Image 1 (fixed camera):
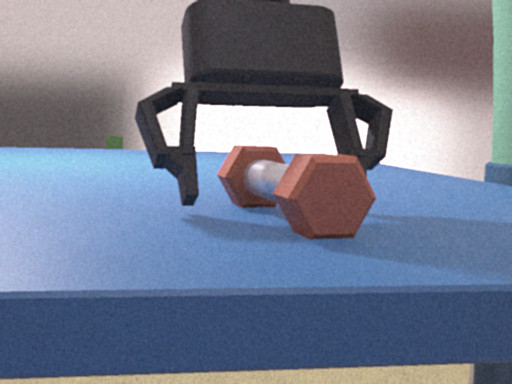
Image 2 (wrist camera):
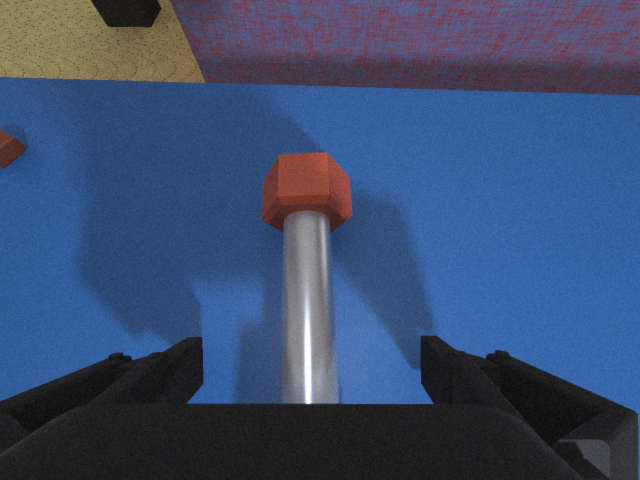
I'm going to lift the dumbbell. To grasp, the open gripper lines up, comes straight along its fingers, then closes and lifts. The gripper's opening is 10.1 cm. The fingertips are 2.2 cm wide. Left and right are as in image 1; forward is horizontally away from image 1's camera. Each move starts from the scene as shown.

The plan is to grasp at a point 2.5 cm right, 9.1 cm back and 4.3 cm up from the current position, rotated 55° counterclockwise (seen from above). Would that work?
No

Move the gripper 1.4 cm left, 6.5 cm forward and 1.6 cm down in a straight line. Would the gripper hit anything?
Yes

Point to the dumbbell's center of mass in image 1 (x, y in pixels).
(284, 184)

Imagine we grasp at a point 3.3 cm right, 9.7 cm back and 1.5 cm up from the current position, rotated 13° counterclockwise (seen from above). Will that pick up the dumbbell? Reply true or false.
false

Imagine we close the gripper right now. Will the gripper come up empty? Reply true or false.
false
